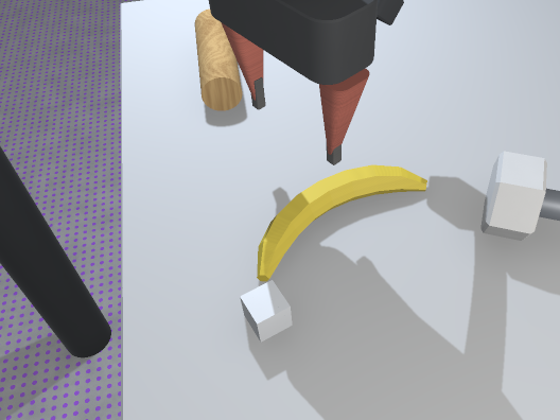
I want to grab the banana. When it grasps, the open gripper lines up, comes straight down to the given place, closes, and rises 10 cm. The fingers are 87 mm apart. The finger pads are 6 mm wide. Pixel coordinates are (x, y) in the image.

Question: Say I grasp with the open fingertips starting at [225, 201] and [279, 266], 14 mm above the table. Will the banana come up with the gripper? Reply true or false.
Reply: false
